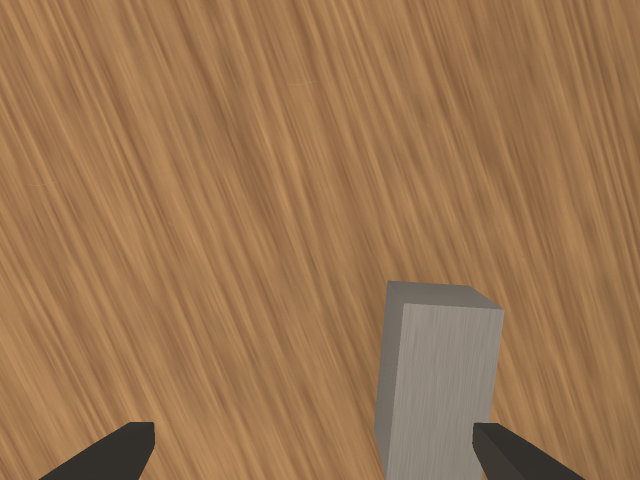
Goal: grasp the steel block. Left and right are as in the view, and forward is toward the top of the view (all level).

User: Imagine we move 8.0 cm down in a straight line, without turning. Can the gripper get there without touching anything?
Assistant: No
